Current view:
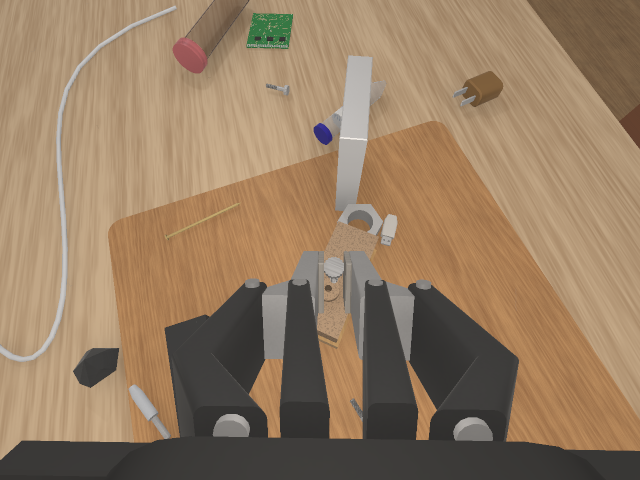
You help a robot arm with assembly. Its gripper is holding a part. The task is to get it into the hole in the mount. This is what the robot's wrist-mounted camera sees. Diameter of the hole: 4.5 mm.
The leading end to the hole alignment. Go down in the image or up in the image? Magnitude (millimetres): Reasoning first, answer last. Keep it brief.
Leading end at (334, 279), hole at (328, 288)
Gap along the axis ≈ 35.1 mm
Pushed straight in, it lands at (332, 294)
Its miss has a component of 6.1 px down in the image
Scale that way ≈ 1.58 px/mm
Offset = 6.1 / 1.58 = 3.9 mm
Final answer: up, 3.9 mm
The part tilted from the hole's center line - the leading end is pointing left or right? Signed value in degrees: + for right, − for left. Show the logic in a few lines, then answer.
Leading end at (334, 279)
20 mm back along its center line: (334, 269)
If it were straight, that would be at (335, 268)
The difference has a component of 1.2 px left
At about 2.16 px/mm, that's 1.2 / 2.16 = 0.6 mm
Its tail end leans asin(0.6 / 20) = 2° that way, so its leading end points right
Final answer: 2
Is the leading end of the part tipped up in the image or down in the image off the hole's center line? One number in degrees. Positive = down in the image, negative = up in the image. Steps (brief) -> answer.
Leading end at (334, 279)
20 mm back along its center line: (334, 269)
If it were straight, that would be at (335, 268)
The difference has a component of 0.8 px down in the image
At about 2.07 px/mm, that's 0.8 / 2.07 = 0.4 mm
Its tail end leans asin(0.4 / 20) = 1° that way, so its leading end points up in the image
Final answer: -1
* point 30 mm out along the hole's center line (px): (328, 275)
